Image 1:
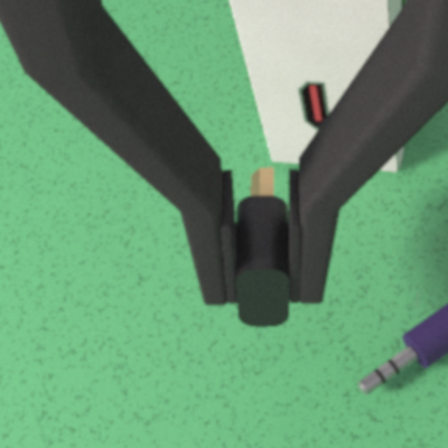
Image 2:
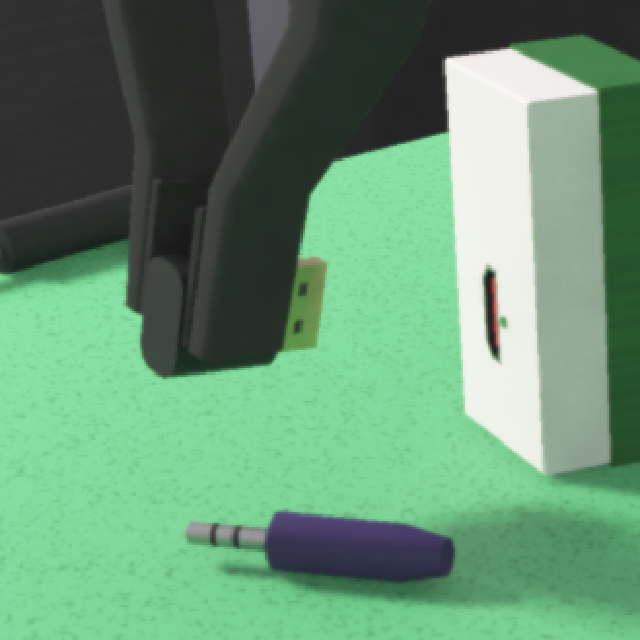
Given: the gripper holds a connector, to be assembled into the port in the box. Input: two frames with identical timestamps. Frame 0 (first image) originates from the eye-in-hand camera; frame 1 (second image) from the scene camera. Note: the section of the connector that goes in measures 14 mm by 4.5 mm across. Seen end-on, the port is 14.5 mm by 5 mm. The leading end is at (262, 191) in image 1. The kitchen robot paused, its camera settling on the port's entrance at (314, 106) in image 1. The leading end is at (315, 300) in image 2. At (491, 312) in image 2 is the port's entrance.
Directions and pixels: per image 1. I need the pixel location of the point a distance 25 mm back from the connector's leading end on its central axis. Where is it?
(263, 288)
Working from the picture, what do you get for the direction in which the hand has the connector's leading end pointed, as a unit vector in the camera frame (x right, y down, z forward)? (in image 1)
[-0.01, -0.83, 0.56]
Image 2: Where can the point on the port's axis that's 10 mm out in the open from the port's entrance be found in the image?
(432, 323)
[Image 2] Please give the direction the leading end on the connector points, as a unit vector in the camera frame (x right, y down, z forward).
[0.73, -0.17, 0.67]
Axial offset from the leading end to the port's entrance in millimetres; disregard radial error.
27 mm
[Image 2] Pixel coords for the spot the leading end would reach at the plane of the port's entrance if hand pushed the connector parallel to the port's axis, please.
(478, 272)
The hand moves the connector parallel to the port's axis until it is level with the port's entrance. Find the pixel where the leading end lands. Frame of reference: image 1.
(291, 88)
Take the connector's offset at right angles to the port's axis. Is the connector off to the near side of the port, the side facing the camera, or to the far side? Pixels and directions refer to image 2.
far
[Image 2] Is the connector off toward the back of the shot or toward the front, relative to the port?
Toward the back
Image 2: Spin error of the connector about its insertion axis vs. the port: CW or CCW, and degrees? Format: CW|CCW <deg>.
CW 7.9
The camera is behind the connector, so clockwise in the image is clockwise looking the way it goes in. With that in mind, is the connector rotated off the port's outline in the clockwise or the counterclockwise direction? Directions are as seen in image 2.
It's rotated off in the clockwise direction.
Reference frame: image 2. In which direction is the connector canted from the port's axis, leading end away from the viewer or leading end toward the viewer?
away
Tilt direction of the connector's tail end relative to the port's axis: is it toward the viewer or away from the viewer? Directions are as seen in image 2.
toward
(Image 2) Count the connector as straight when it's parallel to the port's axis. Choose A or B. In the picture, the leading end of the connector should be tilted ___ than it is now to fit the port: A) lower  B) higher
B
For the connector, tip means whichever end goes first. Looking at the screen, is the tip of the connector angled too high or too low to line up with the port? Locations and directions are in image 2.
Too low
